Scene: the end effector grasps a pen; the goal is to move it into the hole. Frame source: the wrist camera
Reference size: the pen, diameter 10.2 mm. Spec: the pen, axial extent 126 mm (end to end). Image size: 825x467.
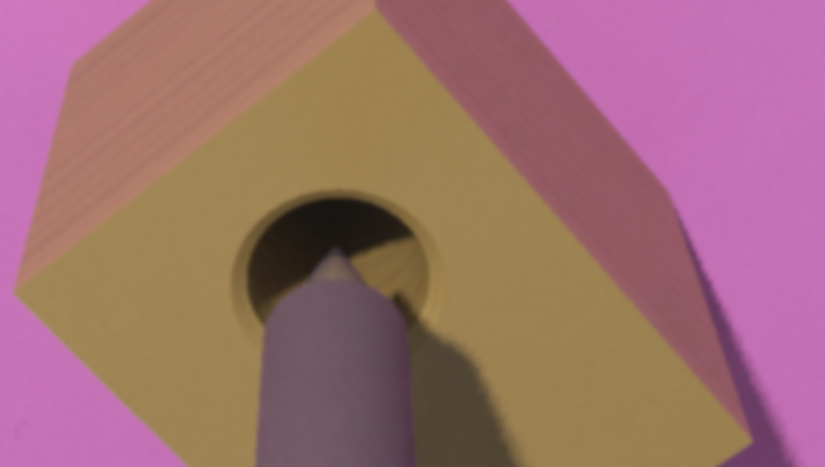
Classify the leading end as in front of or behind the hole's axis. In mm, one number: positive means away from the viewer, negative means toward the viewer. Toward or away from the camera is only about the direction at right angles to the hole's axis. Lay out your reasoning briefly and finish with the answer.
Leading end at [336, 254], hole at [338, 287]
Gap along the axis ≈ 7.1 mm
Pushed straight in, it lands at [335, 214]
Its miss has a component of 73.2 px toward the viewer
Scale that way ≈ 11.48 px/mm
Offset = 73.2 / 11.48 = 6.4 mm
Answer: -6.4

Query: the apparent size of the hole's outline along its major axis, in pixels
184 px

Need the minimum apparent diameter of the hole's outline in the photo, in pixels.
164 px

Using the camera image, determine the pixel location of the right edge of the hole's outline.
[430, 285]

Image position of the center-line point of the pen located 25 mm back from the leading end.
[335, 427]

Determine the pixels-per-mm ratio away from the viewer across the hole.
11.3

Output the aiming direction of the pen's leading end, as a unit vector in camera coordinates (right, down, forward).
[0.00, -0.45, 0.89]

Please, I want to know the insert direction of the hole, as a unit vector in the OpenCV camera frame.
[-0.01, -0.44, 0.90]

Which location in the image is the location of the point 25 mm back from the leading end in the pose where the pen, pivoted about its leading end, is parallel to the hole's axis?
[340, 423]

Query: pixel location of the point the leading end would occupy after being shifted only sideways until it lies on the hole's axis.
[339, 329]
